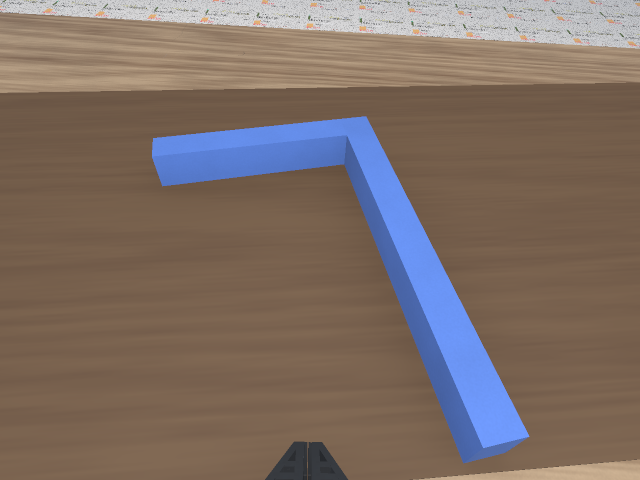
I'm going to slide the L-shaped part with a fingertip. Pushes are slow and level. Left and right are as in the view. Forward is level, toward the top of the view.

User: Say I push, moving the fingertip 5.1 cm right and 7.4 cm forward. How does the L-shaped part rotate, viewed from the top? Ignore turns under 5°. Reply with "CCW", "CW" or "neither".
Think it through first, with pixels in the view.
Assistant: The push goes from (307, 453) to (431, 264).
In the view, it goes mostly up.
The center of mass is at (340, 206). Projected to the push's height, it's at (340, 211).
The push's line passes right of the center of mass.
Pushing up, right of the center of mass, turns it counterclockwise.
Answer: CCW

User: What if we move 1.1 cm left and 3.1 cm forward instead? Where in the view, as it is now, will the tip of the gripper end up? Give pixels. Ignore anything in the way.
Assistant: (279, 356)

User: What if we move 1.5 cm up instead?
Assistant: (308, 439)
